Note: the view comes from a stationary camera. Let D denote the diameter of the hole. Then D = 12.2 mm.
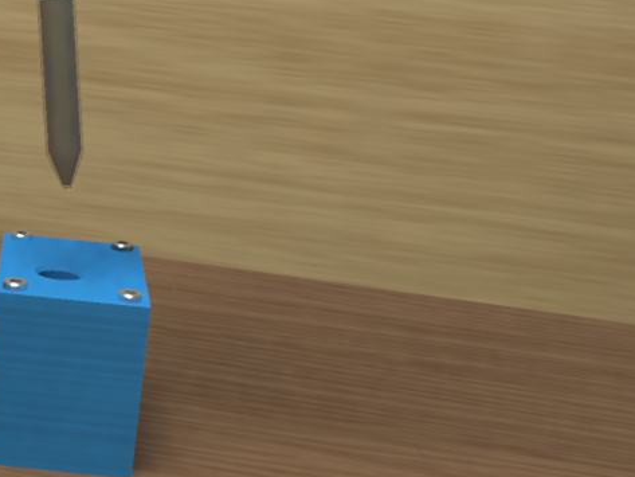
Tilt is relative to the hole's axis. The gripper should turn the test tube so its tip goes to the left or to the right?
So the tip goes to the left.

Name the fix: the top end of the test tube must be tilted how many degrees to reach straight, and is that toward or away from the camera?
7 degrees toward the camera

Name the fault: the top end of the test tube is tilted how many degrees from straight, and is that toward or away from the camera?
7 degrees away from the camera

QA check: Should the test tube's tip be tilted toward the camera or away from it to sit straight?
The tip should be tilted 7° away from the camera.

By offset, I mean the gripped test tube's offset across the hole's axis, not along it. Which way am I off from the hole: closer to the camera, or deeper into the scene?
Closer to the camera.
